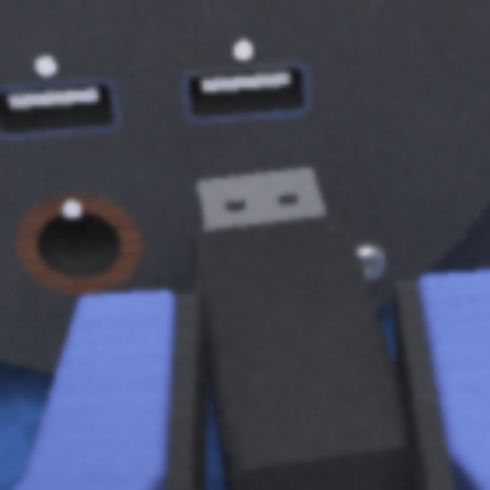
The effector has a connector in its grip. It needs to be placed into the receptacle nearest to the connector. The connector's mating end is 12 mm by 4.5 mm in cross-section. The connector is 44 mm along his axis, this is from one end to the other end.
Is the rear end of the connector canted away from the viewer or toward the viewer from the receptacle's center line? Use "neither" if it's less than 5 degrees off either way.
neither

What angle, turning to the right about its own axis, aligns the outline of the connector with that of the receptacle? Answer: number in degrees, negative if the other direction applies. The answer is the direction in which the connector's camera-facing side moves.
0

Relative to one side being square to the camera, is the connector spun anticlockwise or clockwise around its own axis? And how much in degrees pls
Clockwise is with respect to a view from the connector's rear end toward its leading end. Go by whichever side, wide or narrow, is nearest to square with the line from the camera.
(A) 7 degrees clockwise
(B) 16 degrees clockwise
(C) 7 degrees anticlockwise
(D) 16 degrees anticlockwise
A

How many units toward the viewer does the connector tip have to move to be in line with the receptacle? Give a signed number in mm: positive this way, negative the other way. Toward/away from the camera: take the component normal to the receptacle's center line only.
3.9

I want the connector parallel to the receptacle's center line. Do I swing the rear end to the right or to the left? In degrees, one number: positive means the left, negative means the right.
3
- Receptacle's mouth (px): [246, 92]
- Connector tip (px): [256, 191]
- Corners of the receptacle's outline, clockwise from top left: [187, 77], [302, 67], [304, 108], [192, 117]
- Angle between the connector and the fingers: 6 degrees
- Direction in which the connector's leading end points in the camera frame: [-0.16, -0.60, 0.79]
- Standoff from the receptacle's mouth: 14.0 mm
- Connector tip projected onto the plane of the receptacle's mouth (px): [248, 123]
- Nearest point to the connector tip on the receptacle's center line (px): [254, 159]
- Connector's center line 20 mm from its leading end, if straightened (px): [270, 309]
